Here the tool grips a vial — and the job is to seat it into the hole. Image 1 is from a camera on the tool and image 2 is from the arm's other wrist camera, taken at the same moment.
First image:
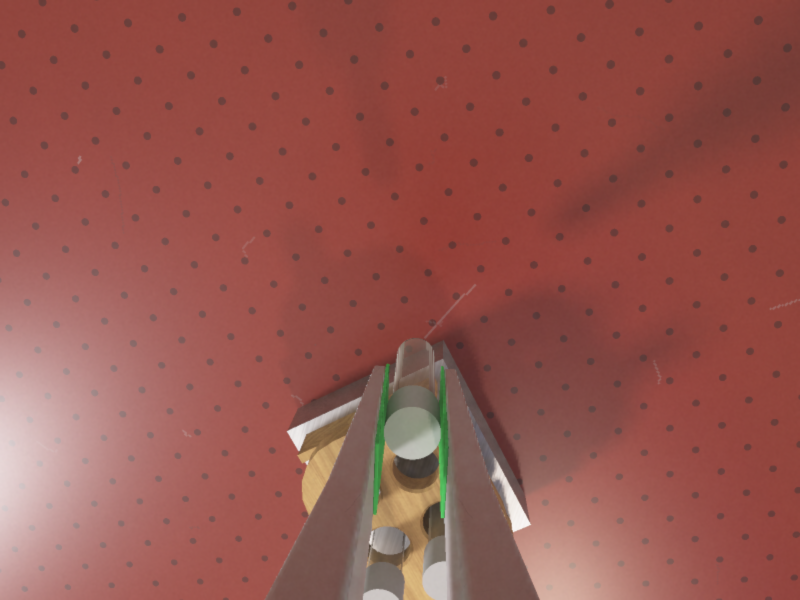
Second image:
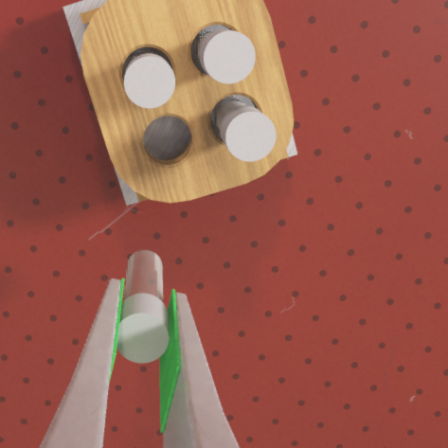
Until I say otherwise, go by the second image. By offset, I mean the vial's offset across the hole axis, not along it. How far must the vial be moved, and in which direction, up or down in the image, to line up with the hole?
36.2 mm up
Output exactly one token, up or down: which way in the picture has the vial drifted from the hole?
down
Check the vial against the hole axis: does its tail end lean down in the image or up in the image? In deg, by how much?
0 degrees
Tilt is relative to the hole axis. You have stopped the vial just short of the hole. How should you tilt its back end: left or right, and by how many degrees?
Right, 2°
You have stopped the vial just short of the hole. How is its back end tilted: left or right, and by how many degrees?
Left, 2°
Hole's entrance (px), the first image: [415, 469]
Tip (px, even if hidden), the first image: [415, 354]
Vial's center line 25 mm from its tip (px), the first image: [414, 387]
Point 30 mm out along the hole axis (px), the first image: [411, 523]
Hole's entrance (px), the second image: [167, 140]
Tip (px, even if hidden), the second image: [144, 265]
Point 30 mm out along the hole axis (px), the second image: [173, 161]
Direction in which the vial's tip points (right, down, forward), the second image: [0.03, -0.26, 0.96]
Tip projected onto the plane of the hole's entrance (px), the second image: [144, 262]
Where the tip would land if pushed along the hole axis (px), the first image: [416, 350]
